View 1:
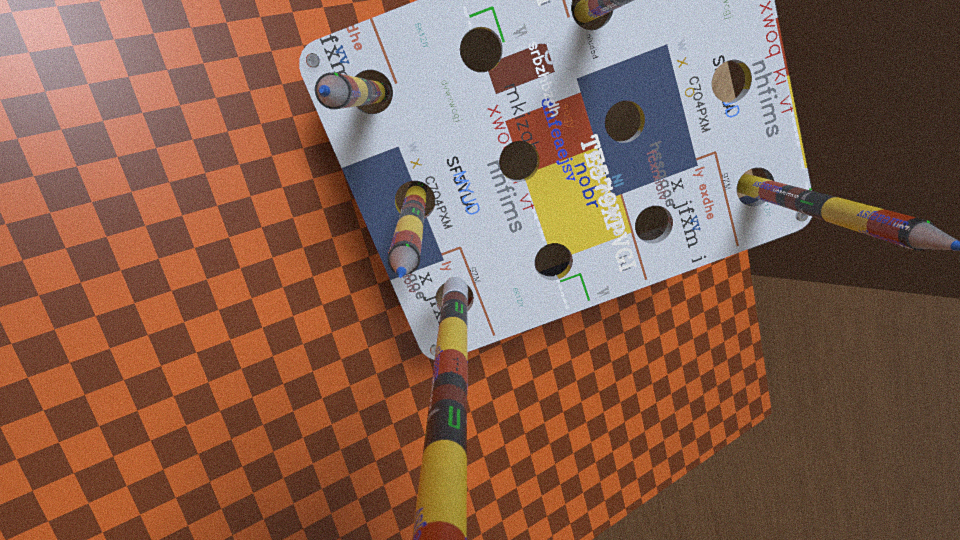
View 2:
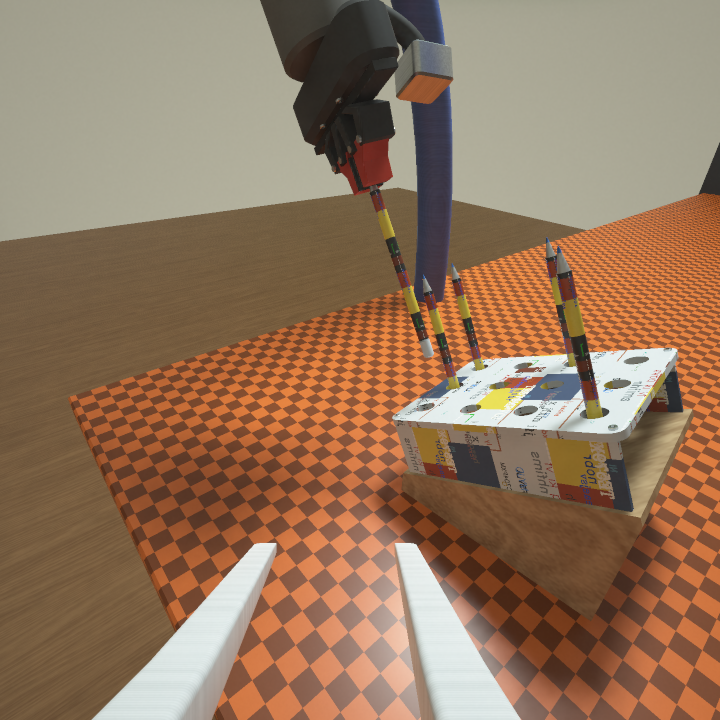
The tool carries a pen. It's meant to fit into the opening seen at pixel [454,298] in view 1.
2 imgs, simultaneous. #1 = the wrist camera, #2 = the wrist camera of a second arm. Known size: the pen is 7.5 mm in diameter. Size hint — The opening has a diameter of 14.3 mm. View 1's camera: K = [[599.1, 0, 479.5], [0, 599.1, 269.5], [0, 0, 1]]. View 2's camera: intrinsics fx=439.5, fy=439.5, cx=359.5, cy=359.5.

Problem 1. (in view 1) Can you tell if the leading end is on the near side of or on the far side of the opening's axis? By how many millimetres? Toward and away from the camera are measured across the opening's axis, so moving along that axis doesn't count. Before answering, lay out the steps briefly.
View 1: leading end at [455, 287], opening at [454, 298]
View 2: leading end at [429, 356], opening at [425, 407]
Let g be the gap along the axis, d the offset away from view 1's camera, and s the offset to the right in view 1
s ≈ 0.7 mm
In view 1 it looks -3.4 mm out along the axis: 0.33 g + 0.94 d = -3.4
In view 2 it looks 34.5 mm out along the axis: 0.94 g - 0.18 d - 0.29 s = 34.5
Solving: g = 33.9 mm, d = -15.5 mm
=> Near side, 15.5 mm

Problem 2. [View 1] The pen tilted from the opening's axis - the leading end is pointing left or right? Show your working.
Leading end at [455, 287]
50 mm back along its center line: [451, 357]
If it were straight, that would be at [462, 354]
The difference has a component of 11.6 px left
At about 4.37 px/mm, that's 11.6 / 4.37 = 2.7 mm
Its back end leans asin(2.7 / 50) = 3° that way, so its leading end points right
=> Right
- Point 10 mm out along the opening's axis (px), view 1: [455, 307]
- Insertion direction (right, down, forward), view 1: [-0.07, -0.28, 0.96]
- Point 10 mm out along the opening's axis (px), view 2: [421, 394]
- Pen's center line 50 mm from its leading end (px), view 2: [407, 291]
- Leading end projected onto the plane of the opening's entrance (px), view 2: [442, 399]
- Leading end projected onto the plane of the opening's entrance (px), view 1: [452, 258]

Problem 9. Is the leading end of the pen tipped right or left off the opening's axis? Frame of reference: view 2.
Right

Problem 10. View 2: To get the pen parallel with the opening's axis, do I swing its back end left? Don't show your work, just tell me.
No
